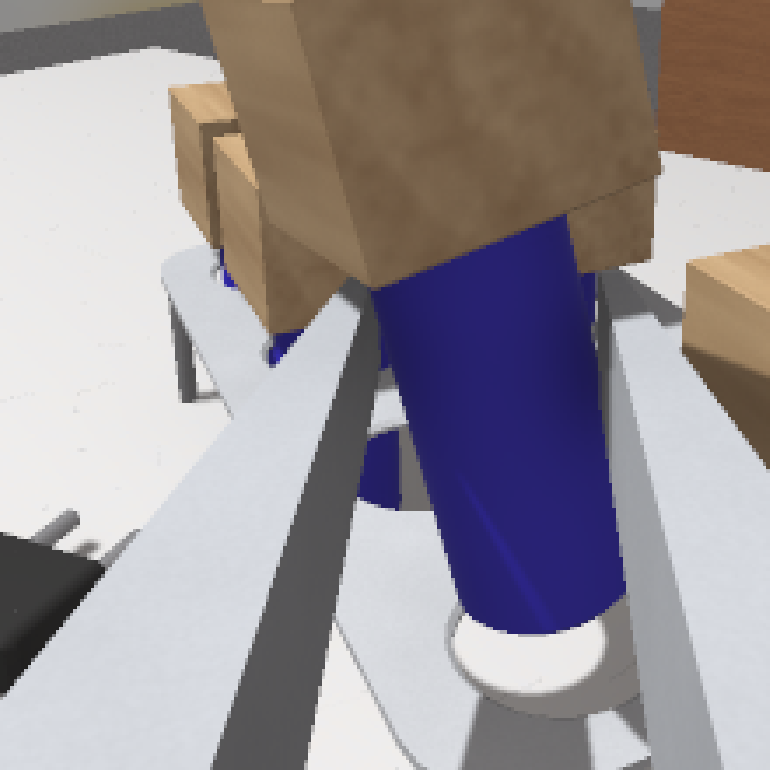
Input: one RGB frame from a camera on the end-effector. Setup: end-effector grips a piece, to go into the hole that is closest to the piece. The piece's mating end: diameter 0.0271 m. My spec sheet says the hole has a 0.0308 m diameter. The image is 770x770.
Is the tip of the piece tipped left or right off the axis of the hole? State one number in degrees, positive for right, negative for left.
13
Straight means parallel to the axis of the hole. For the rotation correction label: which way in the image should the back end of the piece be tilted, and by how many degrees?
Right, 13°
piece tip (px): (551, 579)
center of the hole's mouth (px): (557, 633)
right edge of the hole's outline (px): (662, 637)
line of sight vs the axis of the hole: 49 degrees
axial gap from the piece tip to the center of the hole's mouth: 0.9 cm
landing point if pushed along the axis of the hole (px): (550, 631)
